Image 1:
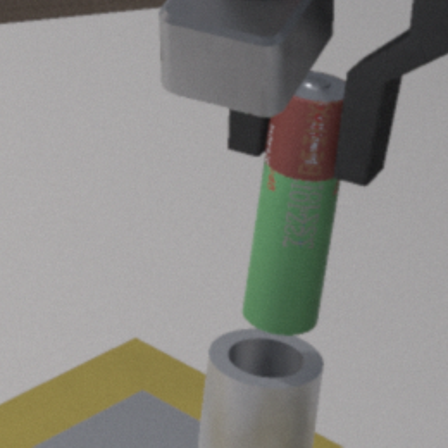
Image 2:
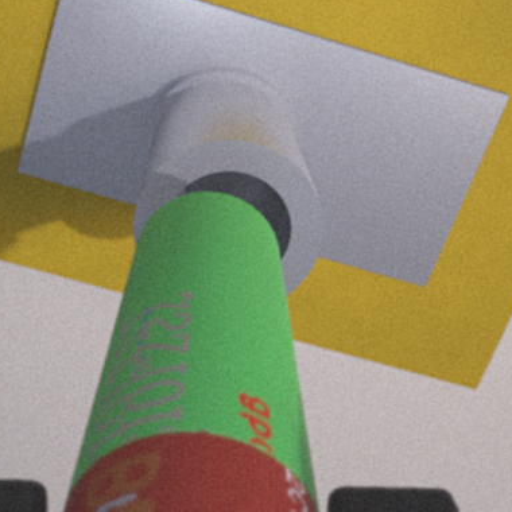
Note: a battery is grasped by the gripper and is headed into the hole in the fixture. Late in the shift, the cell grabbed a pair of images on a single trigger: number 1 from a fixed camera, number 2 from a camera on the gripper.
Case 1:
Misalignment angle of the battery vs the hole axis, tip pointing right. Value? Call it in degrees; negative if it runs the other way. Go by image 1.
-1

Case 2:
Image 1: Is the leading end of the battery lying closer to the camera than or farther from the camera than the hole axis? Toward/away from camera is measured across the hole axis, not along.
Closer

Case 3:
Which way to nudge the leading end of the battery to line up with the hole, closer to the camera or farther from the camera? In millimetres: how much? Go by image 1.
4.3 mm farther

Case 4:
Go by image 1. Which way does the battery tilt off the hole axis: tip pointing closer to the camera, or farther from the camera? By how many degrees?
0°

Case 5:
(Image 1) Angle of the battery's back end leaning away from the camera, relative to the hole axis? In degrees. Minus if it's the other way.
0

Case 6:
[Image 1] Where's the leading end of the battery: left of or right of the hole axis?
Right

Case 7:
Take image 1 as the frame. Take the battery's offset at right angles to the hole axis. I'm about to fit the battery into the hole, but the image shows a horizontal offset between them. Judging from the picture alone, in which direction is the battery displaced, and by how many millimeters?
Right, 2.4 mm.

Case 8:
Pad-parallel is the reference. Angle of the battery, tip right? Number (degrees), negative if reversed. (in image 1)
-2

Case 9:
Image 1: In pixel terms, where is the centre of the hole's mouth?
[266, 357]

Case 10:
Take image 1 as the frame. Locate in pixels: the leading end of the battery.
[279, 316]

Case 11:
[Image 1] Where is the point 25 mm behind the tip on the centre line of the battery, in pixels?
[292, 236]

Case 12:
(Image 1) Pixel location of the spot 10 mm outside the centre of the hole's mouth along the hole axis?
[269, 326]

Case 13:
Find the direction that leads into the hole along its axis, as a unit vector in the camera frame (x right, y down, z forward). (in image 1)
[-0.08, 0.92, 0.38]

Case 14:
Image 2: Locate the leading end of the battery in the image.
[207, 257]

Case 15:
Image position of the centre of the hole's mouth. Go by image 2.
[228, 230]

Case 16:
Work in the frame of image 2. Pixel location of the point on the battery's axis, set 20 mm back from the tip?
[202, 338]

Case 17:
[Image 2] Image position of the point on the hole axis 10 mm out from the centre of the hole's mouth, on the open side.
[230, 258]

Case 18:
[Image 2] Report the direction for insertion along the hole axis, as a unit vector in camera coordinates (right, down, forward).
[0.01, -0.27, 0.96]

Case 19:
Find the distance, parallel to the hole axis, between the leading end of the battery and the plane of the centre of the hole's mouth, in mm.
15.8 mm

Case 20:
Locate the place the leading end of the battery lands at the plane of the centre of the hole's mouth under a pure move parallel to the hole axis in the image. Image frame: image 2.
[207, 212]

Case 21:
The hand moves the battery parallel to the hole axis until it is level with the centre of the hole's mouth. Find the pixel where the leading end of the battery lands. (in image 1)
[273, 366]
